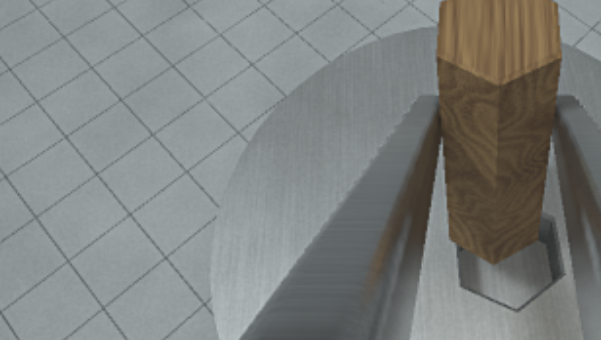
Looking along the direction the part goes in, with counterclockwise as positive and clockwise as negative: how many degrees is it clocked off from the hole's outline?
-7°
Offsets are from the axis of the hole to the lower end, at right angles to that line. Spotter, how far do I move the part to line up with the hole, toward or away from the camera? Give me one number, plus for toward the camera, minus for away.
+3.5 mm
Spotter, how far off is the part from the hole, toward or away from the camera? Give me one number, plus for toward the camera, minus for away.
-3.5 mm
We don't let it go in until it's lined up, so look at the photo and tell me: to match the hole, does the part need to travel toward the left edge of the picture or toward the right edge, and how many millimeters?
Toward the right edge, 4.7 mm
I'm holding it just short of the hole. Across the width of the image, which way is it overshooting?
To the left.
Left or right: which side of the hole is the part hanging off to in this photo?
left
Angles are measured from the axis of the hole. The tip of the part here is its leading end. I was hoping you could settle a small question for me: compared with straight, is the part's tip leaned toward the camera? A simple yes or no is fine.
Yes
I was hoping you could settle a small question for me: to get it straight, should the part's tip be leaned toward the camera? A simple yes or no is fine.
No
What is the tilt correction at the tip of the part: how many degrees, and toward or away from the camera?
2° away from the camera
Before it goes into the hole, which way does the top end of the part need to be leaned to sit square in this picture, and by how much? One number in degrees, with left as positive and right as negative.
-2°
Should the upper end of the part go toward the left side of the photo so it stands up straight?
No
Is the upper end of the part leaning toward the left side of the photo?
Yes
